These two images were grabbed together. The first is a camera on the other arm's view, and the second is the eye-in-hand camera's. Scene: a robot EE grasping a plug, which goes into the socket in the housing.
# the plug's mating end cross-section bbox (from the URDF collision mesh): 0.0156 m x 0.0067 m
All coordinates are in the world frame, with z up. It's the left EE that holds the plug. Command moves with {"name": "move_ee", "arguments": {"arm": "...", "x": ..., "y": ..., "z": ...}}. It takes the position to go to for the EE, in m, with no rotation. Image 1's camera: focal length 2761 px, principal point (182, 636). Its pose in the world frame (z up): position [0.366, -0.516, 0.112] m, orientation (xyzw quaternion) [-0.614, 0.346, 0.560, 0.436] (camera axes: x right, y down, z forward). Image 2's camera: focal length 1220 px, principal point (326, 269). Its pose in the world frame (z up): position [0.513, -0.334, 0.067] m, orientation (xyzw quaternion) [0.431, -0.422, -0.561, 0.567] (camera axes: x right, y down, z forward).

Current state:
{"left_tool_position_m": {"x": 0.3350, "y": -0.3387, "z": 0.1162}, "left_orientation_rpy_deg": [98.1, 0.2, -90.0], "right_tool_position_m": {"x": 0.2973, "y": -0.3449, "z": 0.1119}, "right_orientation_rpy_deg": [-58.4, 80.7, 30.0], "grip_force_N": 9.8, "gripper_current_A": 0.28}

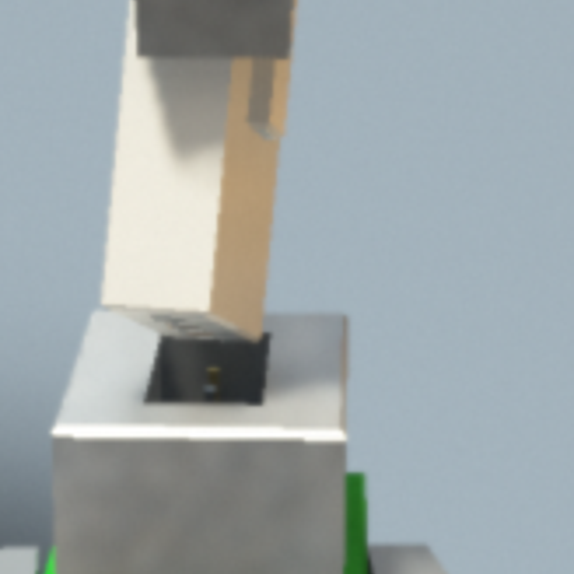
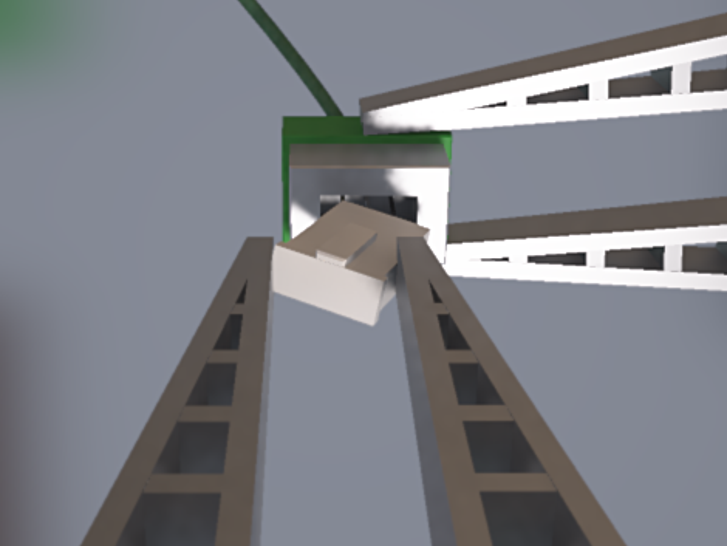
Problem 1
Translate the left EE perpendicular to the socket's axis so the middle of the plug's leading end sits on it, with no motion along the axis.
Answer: {"name": "move_ee", "arguments": {"arm": "left", "x": 0.3352, "y": -0.3365, "z": 0.1147}}
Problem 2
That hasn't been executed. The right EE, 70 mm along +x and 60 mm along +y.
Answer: {"name": "move_ee", "arguments": {"arm": "right", "x": 0.3673, "y": -0.2849, "z": 0.1119}}
